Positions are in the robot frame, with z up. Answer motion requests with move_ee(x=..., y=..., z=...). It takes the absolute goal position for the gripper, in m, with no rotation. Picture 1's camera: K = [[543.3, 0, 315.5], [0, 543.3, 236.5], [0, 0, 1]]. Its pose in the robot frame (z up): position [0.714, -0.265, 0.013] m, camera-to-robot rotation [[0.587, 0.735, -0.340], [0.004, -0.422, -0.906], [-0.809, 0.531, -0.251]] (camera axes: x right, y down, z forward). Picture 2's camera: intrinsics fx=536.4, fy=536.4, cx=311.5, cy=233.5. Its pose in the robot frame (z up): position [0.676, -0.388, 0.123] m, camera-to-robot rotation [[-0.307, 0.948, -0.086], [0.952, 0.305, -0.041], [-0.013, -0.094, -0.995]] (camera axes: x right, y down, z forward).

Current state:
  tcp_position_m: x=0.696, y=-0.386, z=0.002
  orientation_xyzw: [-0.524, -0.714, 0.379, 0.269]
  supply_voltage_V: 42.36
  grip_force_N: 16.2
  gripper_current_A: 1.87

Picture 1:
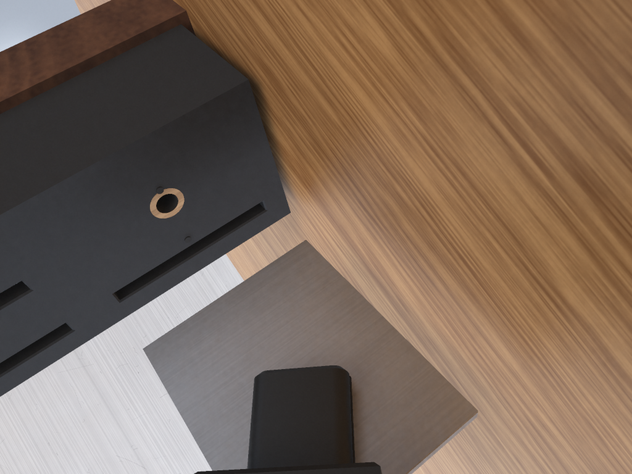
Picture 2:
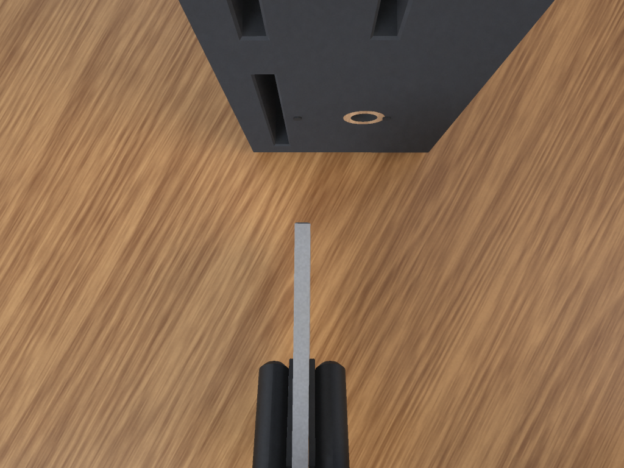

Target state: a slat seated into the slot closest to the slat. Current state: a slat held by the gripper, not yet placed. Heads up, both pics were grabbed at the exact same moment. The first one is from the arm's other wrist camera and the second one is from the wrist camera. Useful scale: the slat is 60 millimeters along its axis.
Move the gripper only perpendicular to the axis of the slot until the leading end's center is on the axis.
move_ee(x=0.698, y=-0.393, z=0.002)
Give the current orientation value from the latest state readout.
[-0.524, -0.714, 0.379, 0.269]
